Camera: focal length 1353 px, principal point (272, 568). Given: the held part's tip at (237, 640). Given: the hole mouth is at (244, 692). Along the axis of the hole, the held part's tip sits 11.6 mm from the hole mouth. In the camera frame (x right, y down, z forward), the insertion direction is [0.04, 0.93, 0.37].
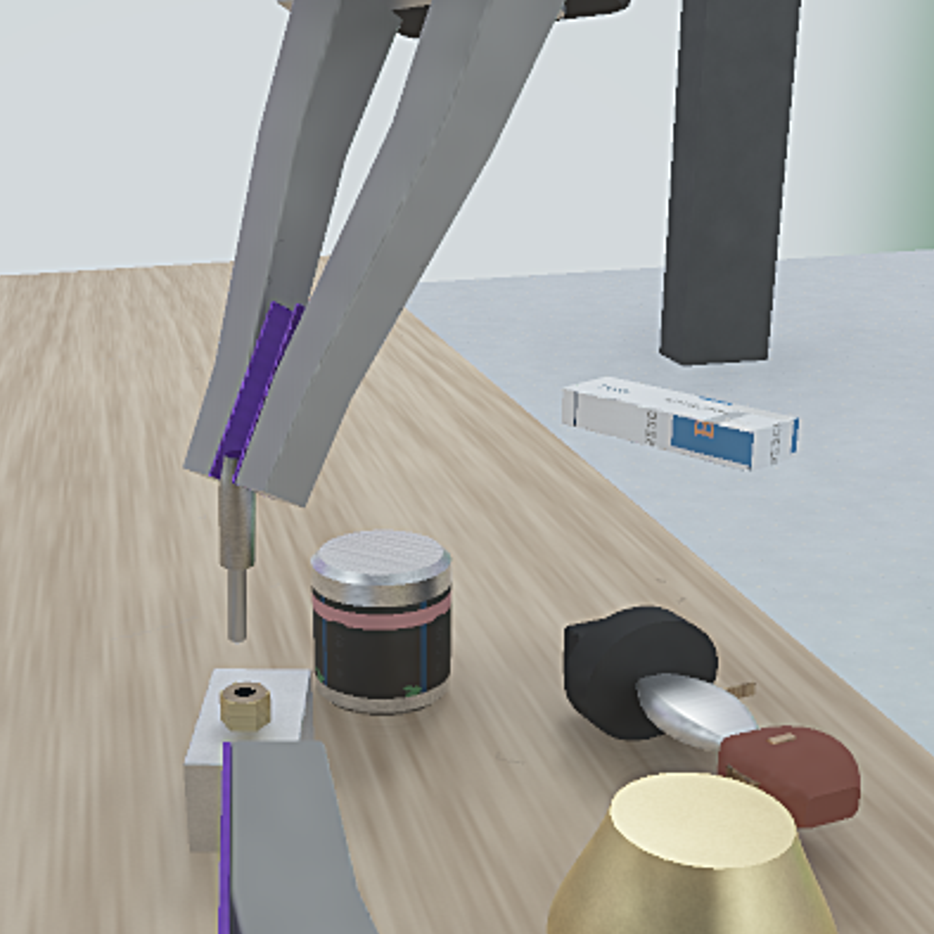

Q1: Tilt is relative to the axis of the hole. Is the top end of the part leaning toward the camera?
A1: Yes
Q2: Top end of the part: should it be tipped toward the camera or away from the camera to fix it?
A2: away
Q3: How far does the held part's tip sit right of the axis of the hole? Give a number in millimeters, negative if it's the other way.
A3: -1.0
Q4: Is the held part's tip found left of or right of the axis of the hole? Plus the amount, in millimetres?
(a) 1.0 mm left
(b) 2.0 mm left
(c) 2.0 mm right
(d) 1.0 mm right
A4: a
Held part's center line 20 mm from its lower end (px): (237, 553)
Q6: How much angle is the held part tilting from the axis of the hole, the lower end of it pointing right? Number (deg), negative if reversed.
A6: -3
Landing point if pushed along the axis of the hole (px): (240, 689)
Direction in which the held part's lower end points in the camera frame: [-0.01, 0.90, 0.43]
